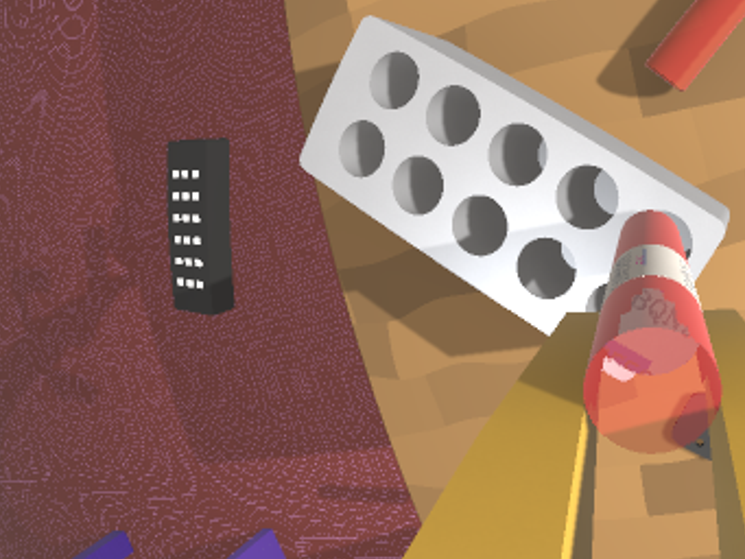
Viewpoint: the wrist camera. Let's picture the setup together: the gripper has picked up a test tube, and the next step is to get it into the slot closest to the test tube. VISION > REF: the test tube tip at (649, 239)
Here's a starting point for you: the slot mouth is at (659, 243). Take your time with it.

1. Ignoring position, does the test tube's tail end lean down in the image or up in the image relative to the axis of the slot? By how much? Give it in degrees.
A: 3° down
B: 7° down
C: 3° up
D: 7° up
A

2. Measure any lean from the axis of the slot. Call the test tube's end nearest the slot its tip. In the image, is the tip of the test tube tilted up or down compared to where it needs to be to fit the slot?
up

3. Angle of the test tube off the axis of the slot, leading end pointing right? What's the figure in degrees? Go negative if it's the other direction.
-9

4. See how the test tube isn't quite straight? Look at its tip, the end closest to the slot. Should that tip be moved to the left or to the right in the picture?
Right

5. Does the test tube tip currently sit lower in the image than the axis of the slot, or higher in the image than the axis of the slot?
Higher

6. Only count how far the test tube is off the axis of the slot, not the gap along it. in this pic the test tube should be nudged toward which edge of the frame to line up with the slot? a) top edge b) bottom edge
b
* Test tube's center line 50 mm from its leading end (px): (650, 276)
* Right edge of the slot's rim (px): (692, 243)

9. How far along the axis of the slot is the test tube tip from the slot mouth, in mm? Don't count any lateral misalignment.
Hard to tell from nearly end-on: roughly 0 to 10 mm. A look from the side would help.
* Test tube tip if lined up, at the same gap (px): (658, 244)
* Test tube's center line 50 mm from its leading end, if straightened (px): (618, 265)
